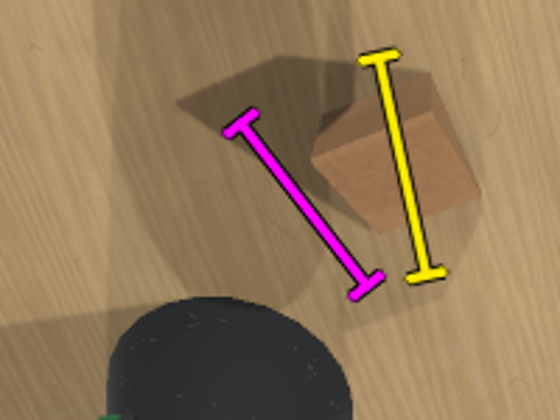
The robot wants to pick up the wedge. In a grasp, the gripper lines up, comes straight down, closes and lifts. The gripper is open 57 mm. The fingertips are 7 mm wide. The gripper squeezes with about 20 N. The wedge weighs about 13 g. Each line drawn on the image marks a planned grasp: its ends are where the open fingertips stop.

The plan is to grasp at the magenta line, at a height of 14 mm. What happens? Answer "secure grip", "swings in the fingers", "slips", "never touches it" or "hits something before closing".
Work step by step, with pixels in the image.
Open fingertips: (241, 123) and (366, 285)
Way in: clear.
Between the pads: nothing. They close 7 mm to the side of it.
Answer: never touches it
